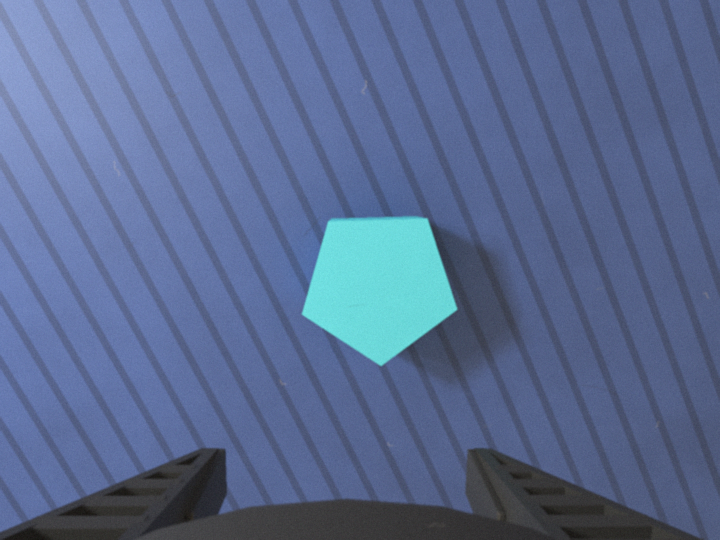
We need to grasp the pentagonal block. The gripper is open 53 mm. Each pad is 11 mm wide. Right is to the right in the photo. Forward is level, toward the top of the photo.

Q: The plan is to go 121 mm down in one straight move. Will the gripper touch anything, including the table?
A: Yes
